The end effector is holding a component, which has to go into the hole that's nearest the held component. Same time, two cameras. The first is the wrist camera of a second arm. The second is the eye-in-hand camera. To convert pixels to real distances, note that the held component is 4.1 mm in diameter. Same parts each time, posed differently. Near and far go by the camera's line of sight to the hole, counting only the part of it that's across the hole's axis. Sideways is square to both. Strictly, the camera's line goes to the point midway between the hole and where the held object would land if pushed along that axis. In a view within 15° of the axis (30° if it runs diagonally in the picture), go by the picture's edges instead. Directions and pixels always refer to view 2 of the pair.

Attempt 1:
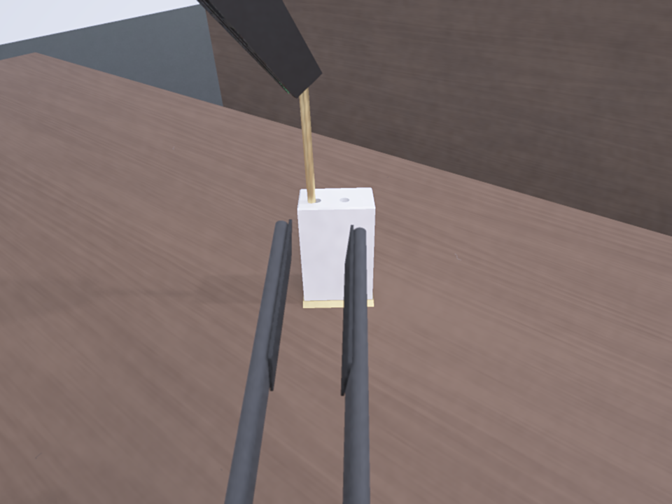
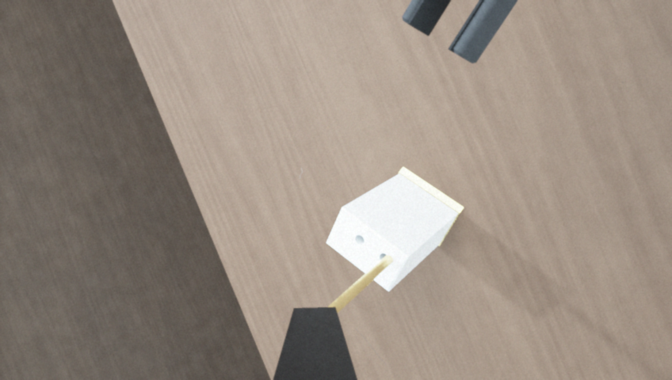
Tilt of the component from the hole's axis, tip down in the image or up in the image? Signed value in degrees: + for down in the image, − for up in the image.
-1
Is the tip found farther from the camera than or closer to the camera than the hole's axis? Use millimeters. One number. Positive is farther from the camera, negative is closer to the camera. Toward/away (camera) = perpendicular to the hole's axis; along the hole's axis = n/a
-2.0
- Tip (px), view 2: [389, 259]

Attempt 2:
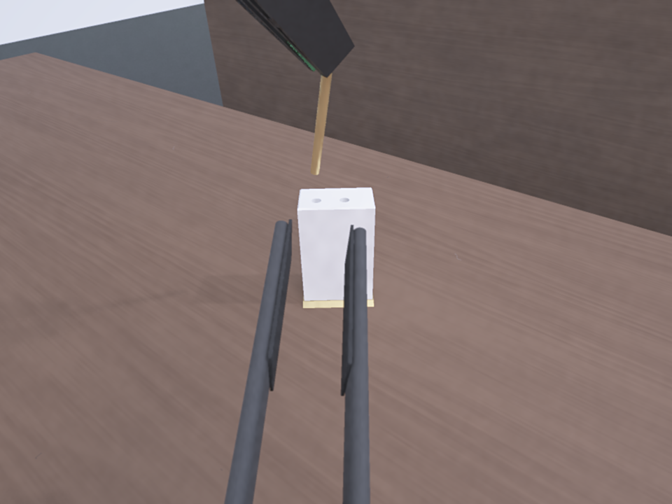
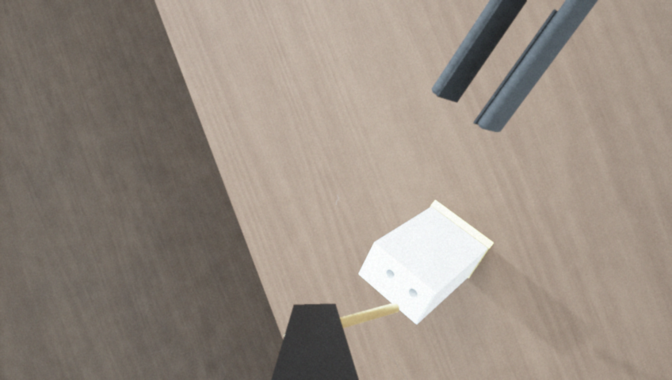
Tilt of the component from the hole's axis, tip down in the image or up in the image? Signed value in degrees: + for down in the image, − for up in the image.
12
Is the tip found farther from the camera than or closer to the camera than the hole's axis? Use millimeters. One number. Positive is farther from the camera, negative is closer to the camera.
0.0
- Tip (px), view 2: [395, 307]

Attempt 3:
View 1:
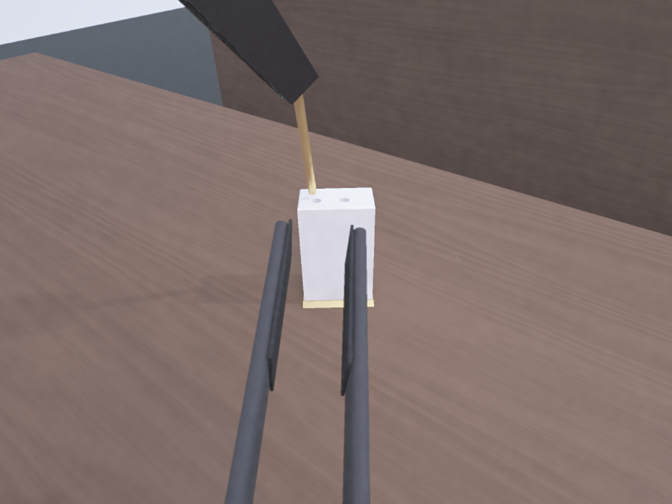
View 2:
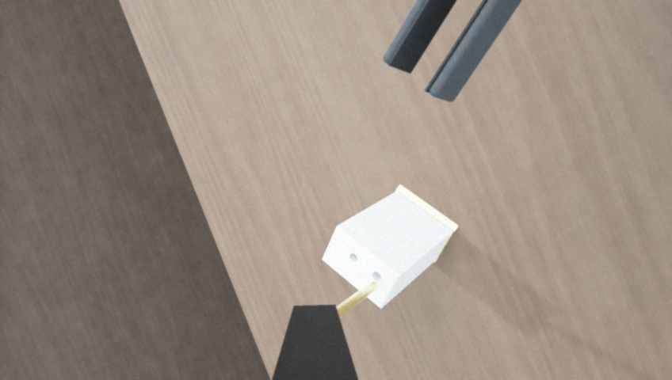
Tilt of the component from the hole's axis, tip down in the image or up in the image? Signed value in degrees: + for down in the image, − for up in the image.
1
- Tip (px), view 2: [373, 285]
